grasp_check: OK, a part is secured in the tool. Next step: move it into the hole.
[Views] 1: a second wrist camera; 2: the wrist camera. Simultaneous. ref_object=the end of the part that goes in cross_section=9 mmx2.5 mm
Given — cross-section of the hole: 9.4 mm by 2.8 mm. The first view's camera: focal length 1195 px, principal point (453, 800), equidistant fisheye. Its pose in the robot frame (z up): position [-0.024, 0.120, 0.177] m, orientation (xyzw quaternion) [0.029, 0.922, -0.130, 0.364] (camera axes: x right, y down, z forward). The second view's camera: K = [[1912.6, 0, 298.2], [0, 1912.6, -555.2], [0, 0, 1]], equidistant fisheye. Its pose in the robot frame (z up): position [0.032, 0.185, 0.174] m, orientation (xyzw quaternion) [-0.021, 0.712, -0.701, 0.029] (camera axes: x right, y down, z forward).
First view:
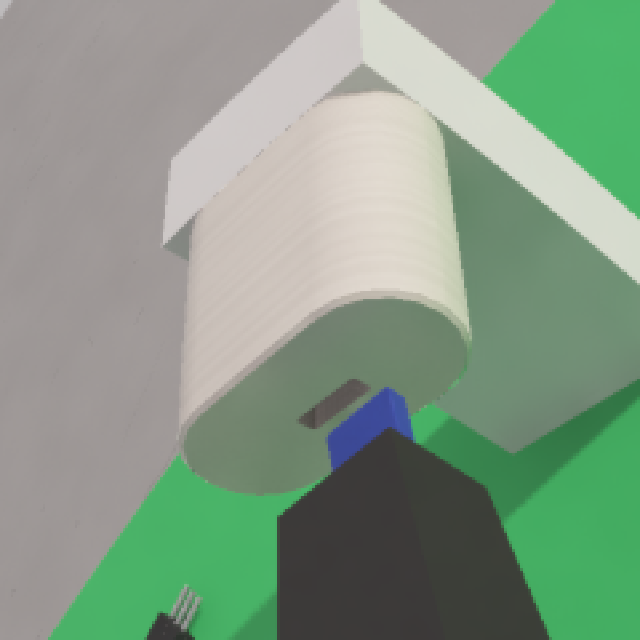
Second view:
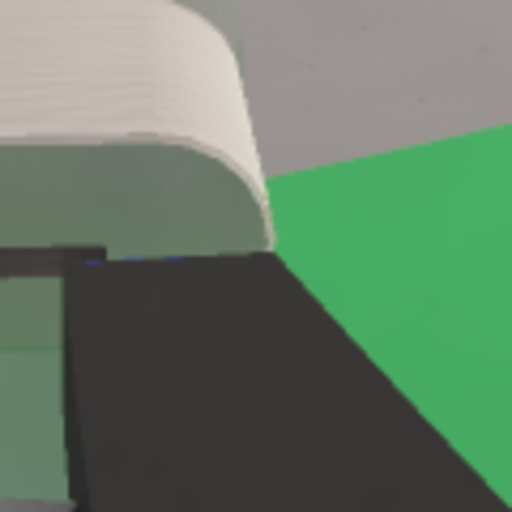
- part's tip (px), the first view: (364, 415)
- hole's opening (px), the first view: (333, 404)
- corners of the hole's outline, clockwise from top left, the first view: (295, 420), (353, 376), (372, 388), (314, 430)
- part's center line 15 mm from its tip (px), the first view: (387, 526)
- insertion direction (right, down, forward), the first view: [-0.09, -0.92, 0.37]
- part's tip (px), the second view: (140, 272)
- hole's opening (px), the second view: (47, 262)
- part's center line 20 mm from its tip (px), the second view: (189, 397)
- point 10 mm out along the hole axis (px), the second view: (45, 317)
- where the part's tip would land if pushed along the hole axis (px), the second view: (138, 229)
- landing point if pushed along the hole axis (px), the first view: (361, 359)
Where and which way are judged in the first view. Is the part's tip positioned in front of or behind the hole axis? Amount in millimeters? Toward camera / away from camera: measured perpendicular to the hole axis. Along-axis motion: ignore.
in front, 7.1 mm
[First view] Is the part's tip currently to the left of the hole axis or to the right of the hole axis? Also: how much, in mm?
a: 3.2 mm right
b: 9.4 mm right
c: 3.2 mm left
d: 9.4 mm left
a
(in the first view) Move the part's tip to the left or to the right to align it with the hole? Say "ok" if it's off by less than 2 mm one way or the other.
left
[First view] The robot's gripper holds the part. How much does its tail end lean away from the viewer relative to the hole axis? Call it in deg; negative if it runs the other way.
-5
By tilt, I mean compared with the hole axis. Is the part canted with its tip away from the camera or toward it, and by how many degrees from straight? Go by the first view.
Tip away from the camera, 5°
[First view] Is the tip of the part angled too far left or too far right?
Too far left
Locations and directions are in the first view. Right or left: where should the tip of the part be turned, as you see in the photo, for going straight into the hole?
right
